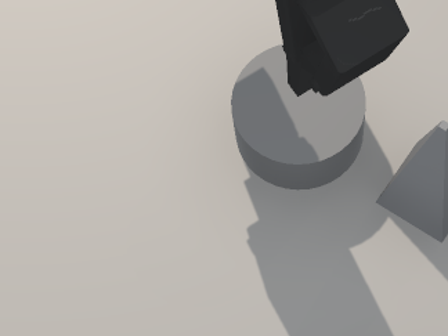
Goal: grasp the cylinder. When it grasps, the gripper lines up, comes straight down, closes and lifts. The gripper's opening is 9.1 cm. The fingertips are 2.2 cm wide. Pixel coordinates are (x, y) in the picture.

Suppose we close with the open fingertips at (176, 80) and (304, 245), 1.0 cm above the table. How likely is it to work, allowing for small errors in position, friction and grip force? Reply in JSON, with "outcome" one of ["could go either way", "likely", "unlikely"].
{"outcome": "unlikely"}
